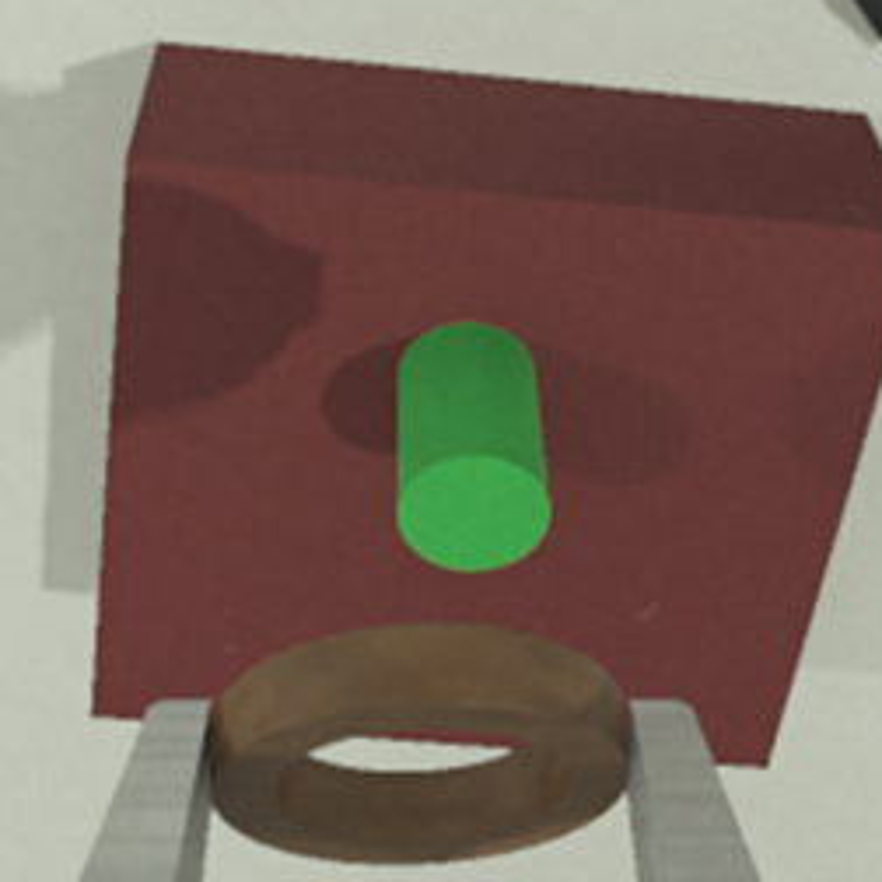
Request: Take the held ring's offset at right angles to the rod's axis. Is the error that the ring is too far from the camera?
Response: No

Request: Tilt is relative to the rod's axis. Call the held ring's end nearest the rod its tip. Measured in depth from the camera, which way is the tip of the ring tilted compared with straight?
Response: Toward the camera

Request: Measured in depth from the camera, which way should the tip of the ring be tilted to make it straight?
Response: Away from the camera

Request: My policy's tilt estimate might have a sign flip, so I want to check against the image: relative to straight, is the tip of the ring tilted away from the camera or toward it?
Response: The tip is tilted toward the camera.

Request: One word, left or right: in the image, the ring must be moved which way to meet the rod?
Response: right

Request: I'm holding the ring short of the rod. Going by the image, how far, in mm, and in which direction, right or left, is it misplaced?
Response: 4.4 mm, left
